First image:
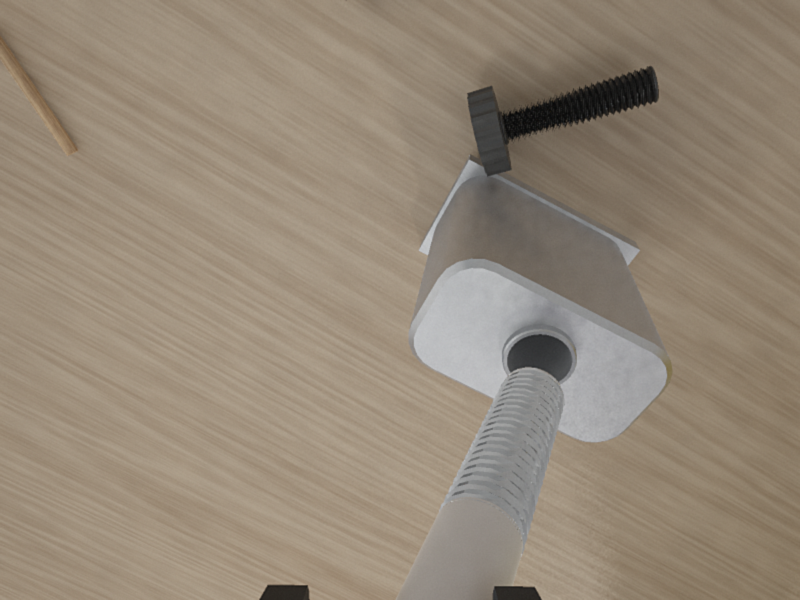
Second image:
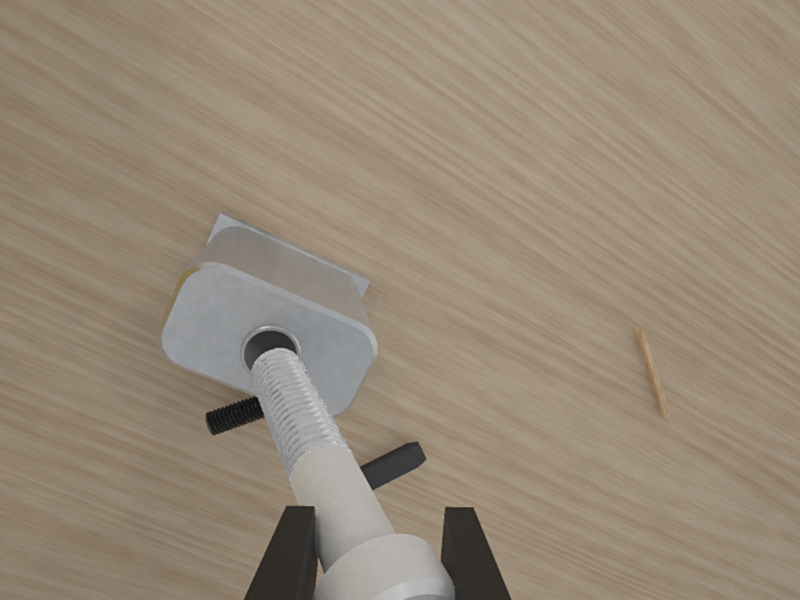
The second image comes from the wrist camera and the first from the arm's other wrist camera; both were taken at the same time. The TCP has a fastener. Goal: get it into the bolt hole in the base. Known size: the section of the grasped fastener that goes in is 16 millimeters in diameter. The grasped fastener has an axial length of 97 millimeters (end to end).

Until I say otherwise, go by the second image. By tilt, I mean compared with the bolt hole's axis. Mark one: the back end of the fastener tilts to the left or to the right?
right

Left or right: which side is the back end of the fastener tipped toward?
Right

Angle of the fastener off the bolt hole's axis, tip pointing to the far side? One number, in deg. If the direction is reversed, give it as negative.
-5

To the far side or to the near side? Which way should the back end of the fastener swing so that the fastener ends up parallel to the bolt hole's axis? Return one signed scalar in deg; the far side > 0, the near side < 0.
-5
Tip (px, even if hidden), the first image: (532,394)
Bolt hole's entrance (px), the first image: (539,361)
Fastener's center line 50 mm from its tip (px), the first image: (479,533)
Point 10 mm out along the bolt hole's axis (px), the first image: (541,383)
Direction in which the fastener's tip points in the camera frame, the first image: [0.38, -0.34, 0.86]
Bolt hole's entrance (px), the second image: (270,354)
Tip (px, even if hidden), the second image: (276,370)
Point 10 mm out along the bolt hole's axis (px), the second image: (269,366)
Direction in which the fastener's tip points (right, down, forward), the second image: [-0.39, -0.37, 0.84]
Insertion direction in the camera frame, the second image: [-0.16, -0.27, 0.95]
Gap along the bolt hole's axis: 14.4 mm
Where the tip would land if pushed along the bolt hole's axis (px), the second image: (278,353)
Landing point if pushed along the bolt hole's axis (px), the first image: (529,361)
